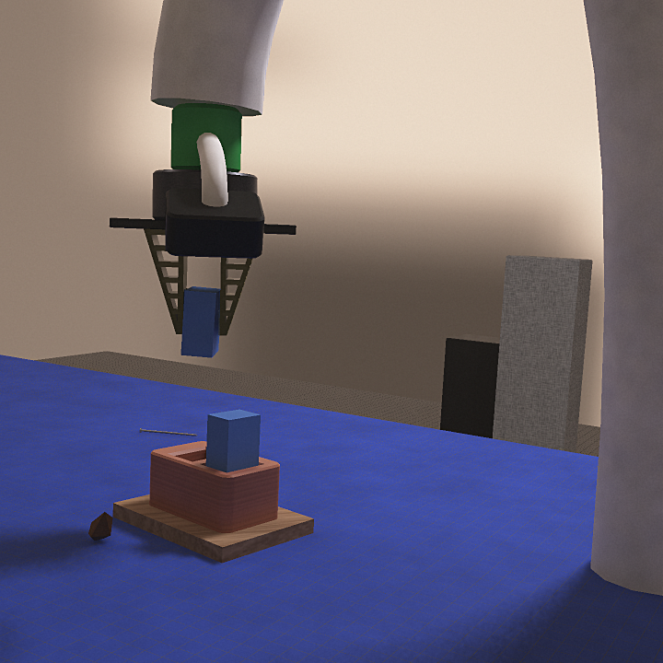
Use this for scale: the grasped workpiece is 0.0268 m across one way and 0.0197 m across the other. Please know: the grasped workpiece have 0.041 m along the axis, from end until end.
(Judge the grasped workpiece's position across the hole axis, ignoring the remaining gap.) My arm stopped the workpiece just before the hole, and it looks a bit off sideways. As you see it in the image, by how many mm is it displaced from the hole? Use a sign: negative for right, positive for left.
+1.7 mm
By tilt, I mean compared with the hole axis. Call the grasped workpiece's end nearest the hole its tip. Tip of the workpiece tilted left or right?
Left
